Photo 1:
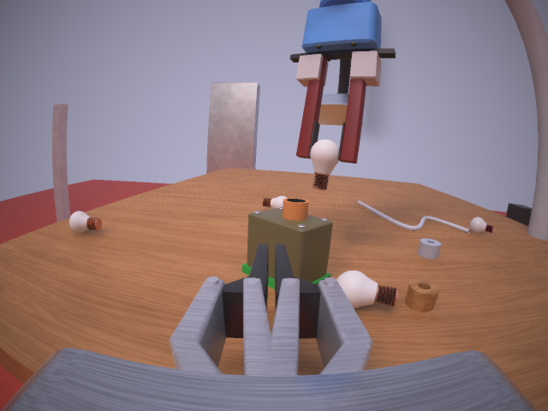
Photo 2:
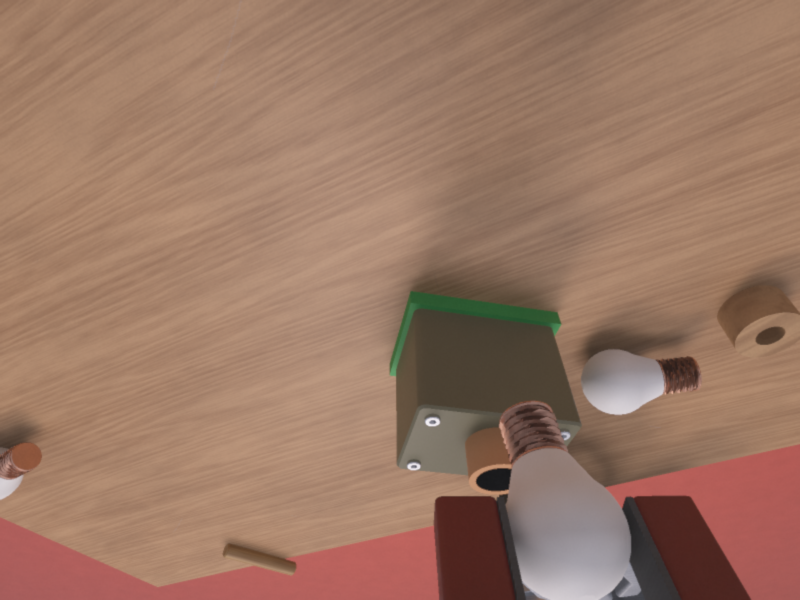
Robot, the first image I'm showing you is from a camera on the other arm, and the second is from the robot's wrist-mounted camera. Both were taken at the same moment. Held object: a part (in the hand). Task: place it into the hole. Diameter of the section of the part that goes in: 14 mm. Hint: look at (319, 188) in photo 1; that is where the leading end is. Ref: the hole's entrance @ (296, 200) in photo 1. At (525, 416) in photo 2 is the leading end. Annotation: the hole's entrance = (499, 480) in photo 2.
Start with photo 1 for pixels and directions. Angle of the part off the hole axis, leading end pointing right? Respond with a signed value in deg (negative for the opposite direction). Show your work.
Leading end at (319, 188)
30 mm back along its center line: (325, 154)
If it were straight, that would be at (322, 153)
The difference has a component of 3.1 px right
At about 1.18 px/mm, that's 3.1 / 1.18 = 2.6 mm
Its tail end leans asin(2.6 / 30) = 5° that way, so its leading end points left
So: -5

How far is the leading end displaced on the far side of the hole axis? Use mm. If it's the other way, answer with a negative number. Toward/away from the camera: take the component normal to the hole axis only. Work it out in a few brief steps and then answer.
Photo 1: leading end at (319, 188), hole at (296, 200)
Photo 2: leading end at (525, 416), hole at (499, 480)
Let g be the gap along the axis, d the offset away from photo 1's camera, and s the offset to the right in photo 1
s ≈ 17.7 mm
In photo 1 it looks 11.4 mm out along the axis: 0.98 g + 0.19 d - 0.01 s = 11.4
In photo 2 it looks -14.2 mm out along the axis: 0.88 g - 0.45 d - 0.11 s = -14.2
Solving: g = 4.7 mm, d = 36.5 mm
So: 36.5

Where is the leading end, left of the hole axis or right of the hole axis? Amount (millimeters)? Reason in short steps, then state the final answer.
Leading end at (319, 188), hole at (296, 200)
Gap along the axis ≈ 4.7 mm
Pushed straight in, it lands at (319, 194)
Its miss has a component of 22.2 px right
Scale that way ≈ 1.25 px/mm
Offset = 22.2 / 1.25 = 17.8 mm
So: 17.8 mm right
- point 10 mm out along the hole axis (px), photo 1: (297, 186)
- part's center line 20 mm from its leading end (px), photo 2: (549, 489)
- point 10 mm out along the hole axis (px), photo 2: (504, 511)
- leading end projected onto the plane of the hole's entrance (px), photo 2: (522, 401)
